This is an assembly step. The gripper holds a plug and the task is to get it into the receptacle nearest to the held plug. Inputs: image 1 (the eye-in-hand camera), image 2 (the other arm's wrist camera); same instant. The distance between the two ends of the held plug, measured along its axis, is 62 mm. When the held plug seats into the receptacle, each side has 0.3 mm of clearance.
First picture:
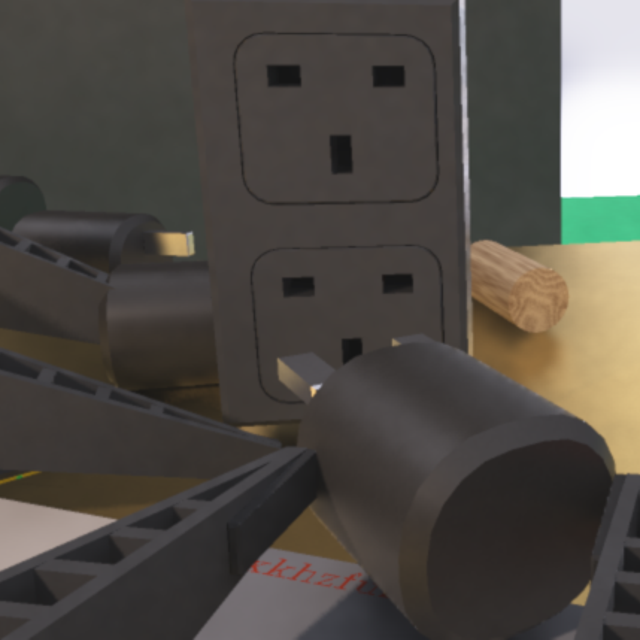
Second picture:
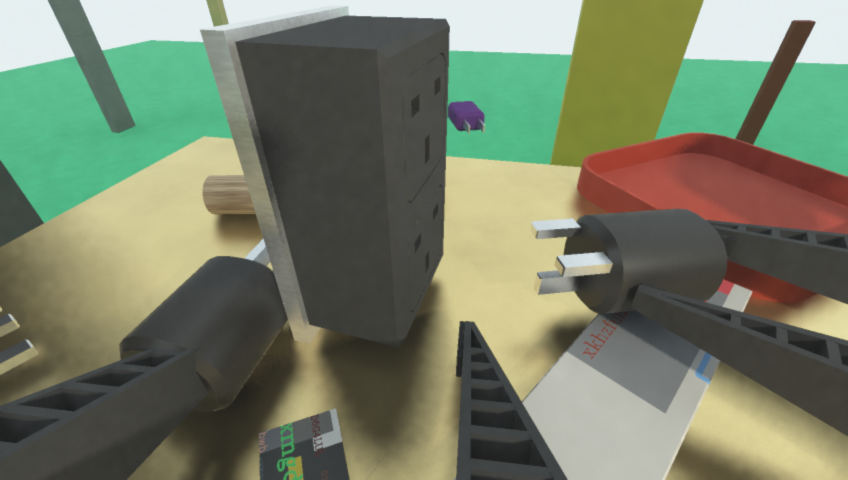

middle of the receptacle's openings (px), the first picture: (350, 325)
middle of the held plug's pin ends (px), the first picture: (354, 401)
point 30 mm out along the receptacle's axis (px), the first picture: (340, 367)
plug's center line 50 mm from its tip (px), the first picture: (485, 506)
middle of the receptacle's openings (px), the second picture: (427, 246)
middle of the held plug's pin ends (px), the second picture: (540, 268)
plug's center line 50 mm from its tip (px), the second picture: (663, 257)
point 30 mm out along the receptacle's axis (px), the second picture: (505, 261)
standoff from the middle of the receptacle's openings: 42.4 mm
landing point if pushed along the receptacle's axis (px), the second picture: (429, 247)
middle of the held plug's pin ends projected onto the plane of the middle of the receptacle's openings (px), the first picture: (366, 336)
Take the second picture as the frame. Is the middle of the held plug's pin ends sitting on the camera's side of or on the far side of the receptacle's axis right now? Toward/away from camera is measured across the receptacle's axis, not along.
far side
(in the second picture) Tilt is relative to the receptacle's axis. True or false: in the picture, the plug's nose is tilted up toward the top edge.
False
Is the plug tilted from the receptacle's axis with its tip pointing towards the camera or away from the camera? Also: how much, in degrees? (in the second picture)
towards, 22.1 degrees
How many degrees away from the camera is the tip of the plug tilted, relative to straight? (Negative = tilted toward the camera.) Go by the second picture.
-22.1°
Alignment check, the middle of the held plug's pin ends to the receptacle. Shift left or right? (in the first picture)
left
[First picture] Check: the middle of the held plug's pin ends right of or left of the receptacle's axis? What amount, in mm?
right, 3.9 mm
